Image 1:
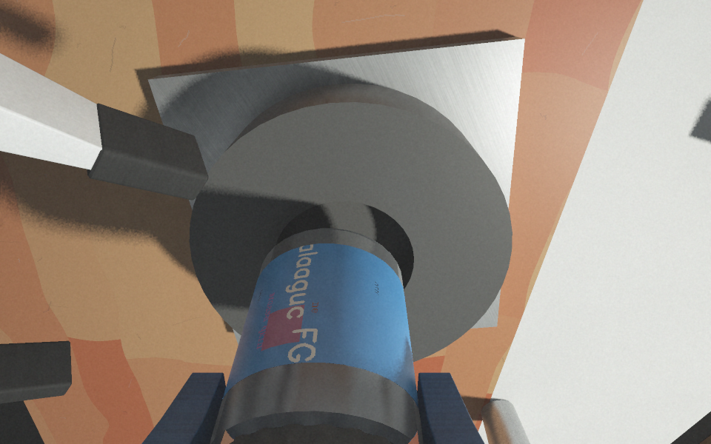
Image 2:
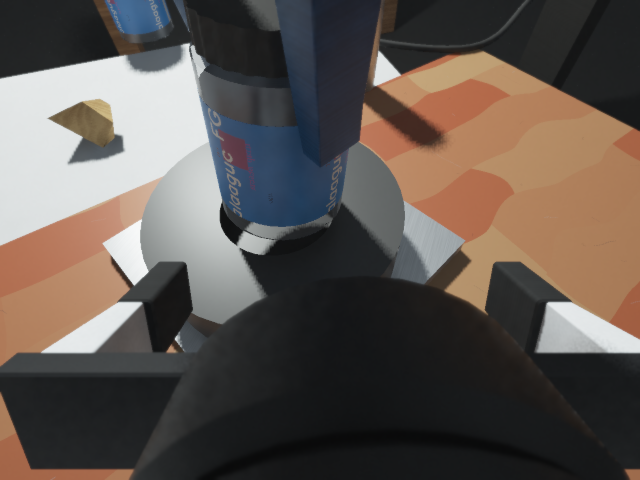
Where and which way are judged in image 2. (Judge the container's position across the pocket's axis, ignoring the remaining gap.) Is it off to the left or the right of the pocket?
right
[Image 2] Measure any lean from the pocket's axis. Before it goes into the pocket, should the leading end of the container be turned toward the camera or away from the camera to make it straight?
away
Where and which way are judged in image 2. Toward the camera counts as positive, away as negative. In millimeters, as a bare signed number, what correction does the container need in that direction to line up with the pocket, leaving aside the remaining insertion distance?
-3.4
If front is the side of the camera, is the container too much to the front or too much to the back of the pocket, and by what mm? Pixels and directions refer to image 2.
Too much to the front, 3.4 mm.
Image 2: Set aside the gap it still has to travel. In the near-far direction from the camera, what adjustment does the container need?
Move it farther from the camera.
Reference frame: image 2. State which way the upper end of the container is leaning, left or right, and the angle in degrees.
Right, 5 degrees
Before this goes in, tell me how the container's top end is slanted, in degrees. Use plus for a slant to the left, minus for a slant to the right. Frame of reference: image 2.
-5°
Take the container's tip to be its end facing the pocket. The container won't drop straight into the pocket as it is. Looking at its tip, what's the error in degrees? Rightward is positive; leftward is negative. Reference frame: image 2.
-5°
